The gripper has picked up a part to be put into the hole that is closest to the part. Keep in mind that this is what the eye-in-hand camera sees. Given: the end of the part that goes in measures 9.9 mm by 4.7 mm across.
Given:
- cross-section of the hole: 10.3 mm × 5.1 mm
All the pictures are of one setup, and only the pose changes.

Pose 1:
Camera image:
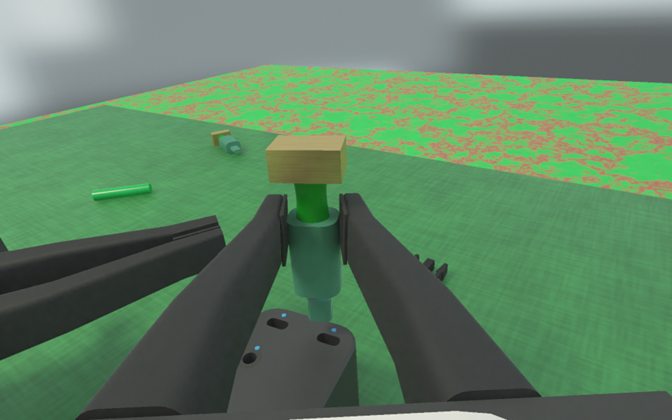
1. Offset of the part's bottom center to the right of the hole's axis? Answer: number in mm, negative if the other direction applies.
-2
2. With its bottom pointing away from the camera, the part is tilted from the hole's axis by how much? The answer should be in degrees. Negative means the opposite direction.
-1
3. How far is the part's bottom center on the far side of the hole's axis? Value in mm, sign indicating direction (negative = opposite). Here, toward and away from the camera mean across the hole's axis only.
5
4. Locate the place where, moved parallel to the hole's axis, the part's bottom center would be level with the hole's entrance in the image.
(322, 331)

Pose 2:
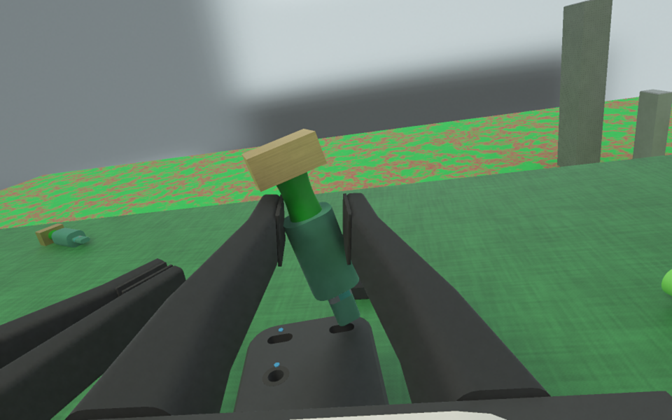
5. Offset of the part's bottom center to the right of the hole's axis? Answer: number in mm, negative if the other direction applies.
4
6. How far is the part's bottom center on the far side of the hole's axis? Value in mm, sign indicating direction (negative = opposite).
1
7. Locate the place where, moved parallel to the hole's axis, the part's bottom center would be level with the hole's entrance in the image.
(350, 324)

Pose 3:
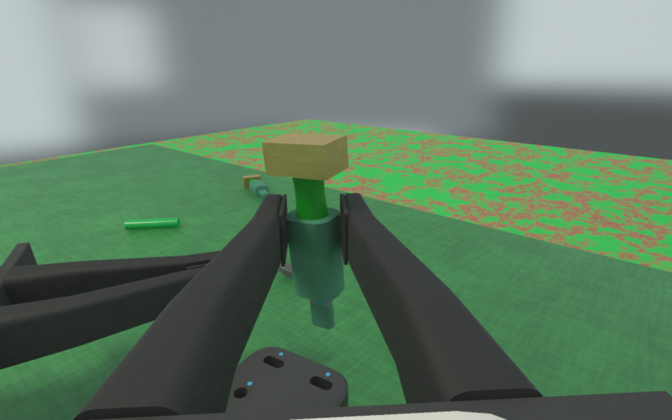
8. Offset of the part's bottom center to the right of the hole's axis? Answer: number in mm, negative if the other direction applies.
2
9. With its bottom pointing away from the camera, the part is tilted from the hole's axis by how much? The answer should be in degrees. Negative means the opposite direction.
1
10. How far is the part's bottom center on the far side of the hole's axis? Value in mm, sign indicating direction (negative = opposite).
6
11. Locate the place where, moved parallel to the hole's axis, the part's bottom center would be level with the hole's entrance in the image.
(324, 372)

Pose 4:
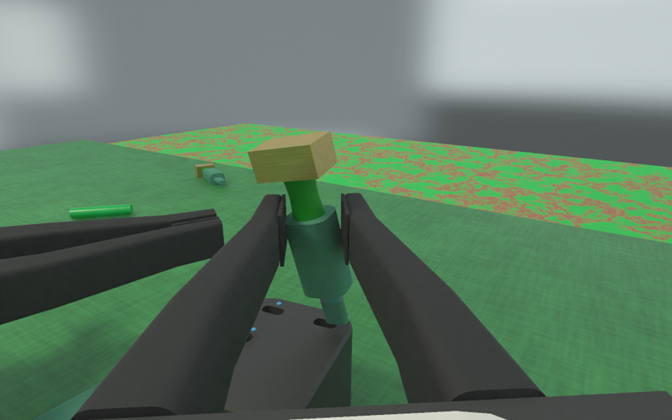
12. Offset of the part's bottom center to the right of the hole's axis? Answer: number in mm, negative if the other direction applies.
5
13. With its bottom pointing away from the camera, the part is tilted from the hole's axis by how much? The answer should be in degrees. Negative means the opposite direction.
3
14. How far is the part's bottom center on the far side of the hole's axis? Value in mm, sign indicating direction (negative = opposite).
-3
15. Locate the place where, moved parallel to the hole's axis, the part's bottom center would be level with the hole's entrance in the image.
(337, 328)
